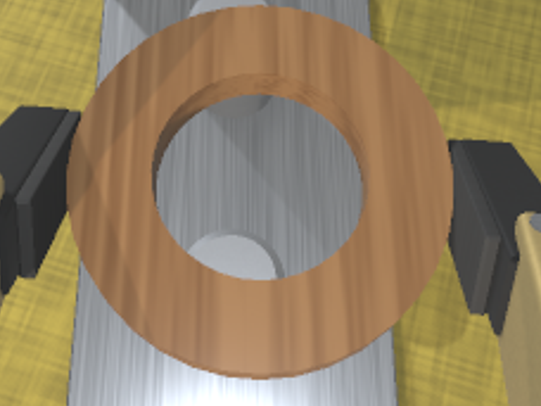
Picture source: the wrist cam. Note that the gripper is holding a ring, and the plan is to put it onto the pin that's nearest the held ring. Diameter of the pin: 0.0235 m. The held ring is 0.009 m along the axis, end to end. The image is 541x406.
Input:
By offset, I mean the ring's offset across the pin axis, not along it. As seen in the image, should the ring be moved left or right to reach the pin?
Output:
Left

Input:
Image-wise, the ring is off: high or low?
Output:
High

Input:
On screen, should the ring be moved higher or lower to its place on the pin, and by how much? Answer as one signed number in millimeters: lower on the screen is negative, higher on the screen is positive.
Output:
-6.2 mm

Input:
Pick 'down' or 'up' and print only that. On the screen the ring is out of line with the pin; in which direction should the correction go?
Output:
down
